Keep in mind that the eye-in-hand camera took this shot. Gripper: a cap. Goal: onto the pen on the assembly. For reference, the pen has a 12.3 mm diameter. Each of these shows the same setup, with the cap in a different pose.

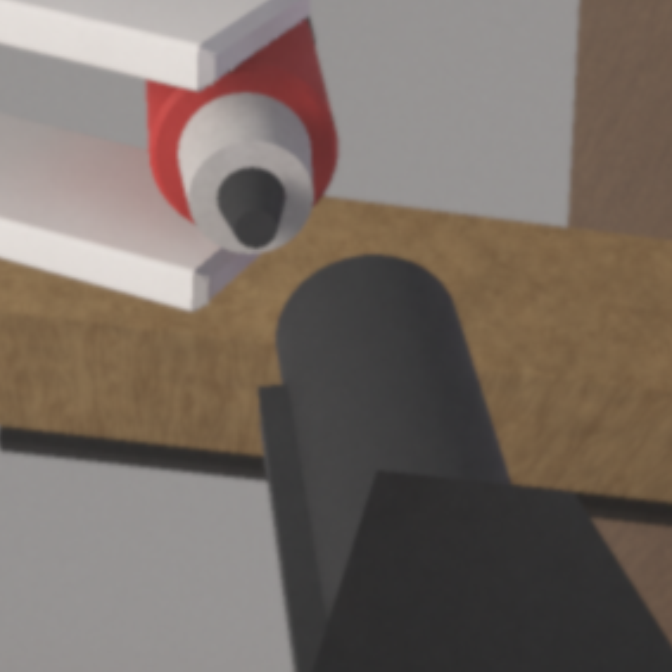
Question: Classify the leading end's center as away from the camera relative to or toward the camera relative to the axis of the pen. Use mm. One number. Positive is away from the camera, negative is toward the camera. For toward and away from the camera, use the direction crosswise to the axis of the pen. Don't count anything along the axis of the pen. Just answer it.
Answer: +11.9

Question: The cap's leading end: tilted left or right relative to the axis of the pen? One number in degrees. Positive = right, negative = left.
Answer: 0

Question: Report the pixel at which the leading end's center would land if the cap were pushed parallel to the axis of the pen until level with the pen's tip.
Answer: [366, 330]

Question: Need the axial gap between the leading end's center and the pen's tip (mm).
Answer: 0.5 mm

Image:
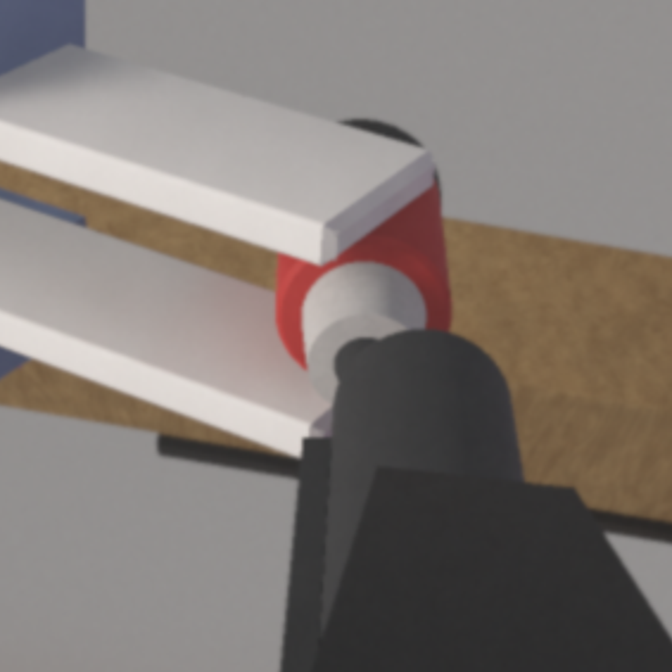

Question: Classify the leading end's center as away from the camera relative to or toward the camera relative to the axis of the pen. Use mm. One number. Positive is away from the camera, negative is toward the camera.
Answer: +0.8

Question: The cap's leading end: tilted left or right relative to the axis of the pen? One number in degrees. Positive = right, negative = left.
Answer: +1

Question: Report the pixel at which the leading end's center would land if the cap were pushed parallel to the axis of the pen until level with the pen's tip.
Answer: [421, 403]

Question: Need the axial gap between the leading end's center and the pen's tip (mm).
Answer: 1.4 mm

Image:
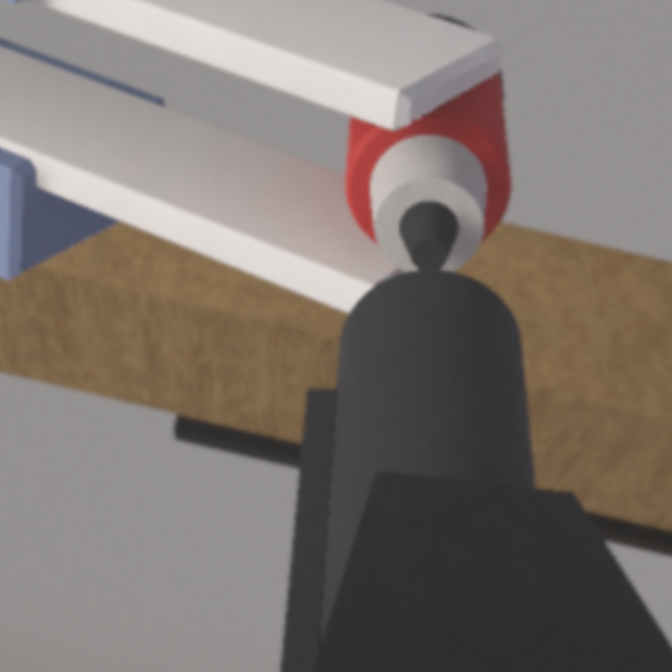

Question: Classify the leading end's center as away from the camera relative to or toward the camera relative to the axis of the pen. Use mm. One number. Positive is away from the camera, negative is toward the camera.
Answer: 0.0

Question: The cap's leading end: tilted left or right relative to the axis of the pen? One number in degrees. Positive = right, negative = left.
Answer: 0

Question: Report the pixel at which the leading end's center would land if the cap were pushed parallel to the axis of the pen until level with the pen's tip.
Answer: [429, 255]

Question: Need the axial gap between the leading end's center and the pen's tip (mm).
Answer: 18.2 mm

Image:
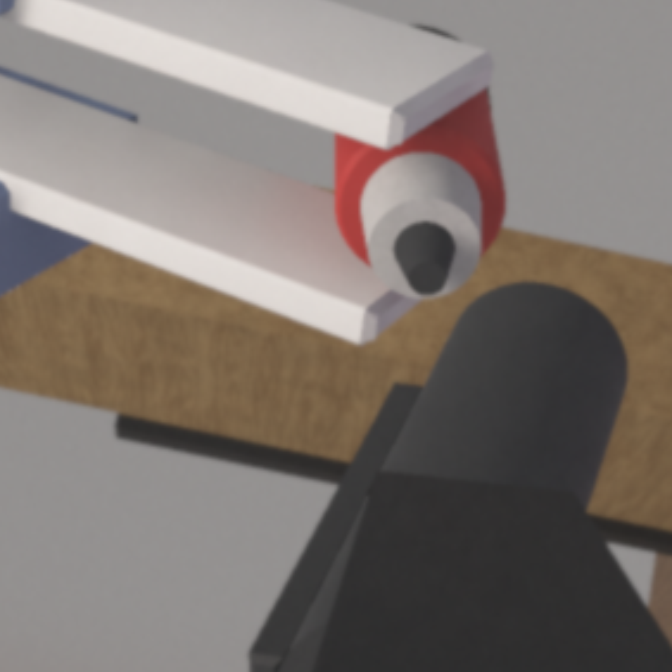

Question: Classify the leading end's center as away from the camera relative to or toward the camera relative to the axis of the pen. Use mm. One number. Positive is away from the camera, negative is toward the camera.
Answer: +3.0

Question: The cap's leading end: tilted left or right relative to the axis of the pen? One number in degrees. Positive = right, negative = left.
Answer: +16

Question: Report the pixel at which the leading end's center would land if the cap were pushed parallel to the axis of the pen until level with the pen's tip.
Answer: [525, 293]

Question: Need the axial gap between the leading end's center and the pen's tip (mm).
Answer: 13.0 mm

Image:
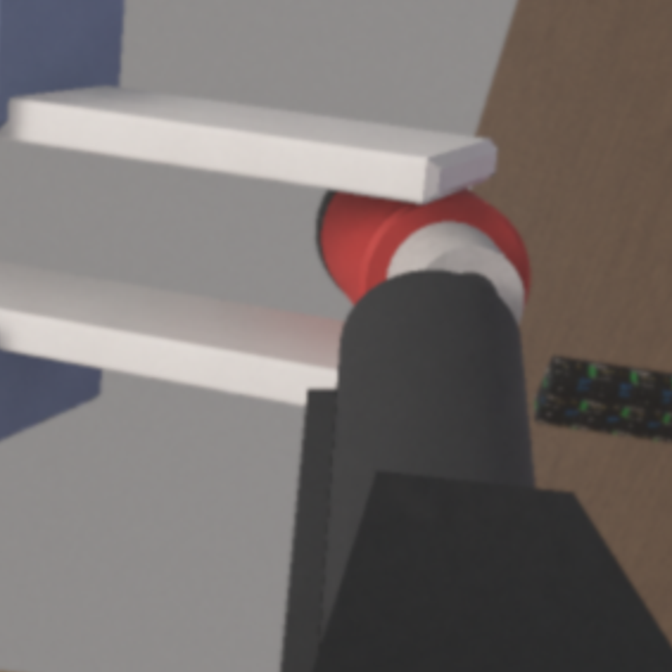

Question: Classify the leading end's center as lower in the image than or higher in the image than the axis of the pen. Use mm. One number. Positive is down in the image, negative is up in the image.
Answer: +1.7

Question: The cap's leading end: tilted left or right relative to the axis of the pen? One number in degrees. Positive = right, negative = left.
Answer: +11

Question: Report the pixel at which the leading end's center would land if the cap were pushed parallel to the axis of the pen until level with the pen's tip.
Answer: [422, 339]

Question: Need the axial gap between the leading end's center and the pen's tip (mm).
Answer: 3.4 mm

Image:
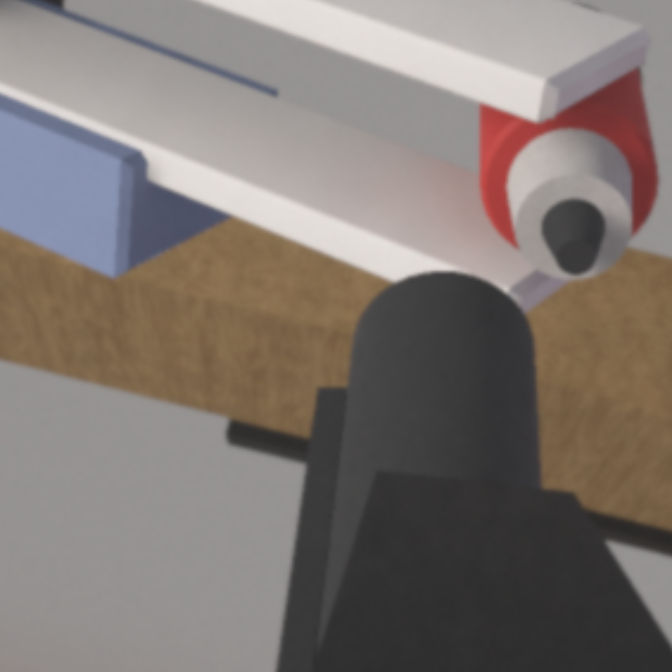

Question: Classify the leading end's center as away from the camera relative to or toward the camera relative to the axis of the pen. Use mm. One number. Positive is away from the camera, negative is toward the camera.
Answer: +5.3

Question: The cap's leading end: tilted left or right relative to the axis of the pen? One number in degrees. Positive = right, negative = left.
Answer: 0

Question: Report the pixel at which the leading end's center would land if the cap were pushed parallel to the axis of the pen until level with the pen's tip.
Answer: [444, 312]

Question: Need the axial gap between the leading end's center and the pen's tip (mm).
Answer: 7.1 mm

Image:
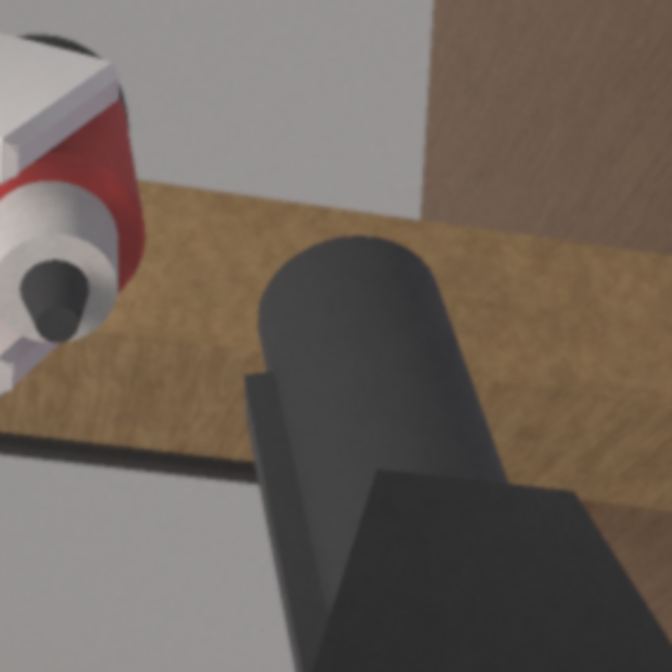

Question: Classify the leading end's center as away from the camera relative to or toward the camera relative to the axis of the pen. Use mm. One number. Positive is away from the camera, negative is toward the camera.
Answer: +4.3

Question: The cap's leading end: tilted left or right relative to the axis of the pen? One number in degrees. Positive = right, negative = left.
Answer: +1

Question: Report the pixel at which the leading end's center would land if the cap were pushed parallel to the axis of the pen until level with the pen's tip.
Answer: [347, 308]

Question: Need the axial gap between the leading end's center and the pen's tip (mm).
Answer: 0.7 mm

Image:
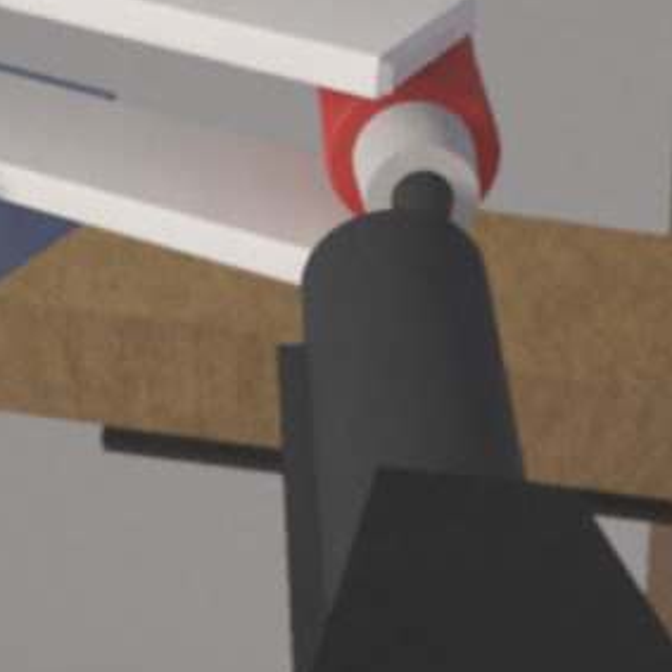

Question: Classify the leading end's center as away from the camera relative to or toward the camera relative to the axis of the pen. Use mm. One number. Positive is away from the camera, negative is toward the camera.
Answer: -1.0

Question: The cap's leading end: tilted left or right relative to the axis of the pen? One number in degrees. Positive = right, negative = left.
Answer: +1

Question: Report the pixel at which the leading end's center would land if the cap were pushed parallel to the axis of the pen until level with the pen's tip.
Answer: [384, 226]

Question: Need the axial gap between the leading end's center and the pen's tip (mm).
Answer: 11.1 mm
